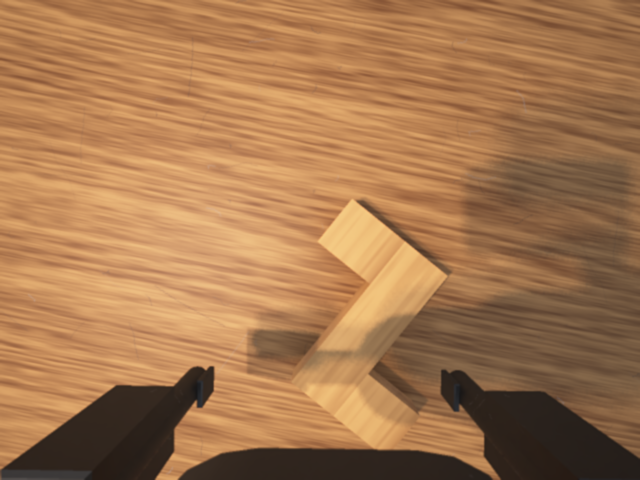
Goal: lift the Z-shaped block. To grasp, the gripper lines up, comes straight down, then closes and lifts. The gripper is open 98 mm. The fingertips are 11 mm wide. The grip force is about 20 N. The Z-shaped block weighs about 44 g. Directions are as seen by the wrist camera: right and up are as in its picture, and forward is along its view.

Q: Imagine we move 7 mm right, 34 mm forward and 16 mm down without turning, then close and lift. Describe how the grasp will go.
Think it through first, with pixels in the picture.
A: Open fingertips: (248, 379) and (429, 382)
Their height above the table: 8 mm
Way in: clear.
The fingers overlap it by 8 mm from their tips.
Width at the pads: 53 mm
Once gripped, the pads press on it about 20° from head-on.
Weight: about 44 g
Center of mass: (366, 324), 33 mm horizontally from the middle of where it's gripped
The pads can hold that.
Answer: It's held firmly, and lifts cleanly.
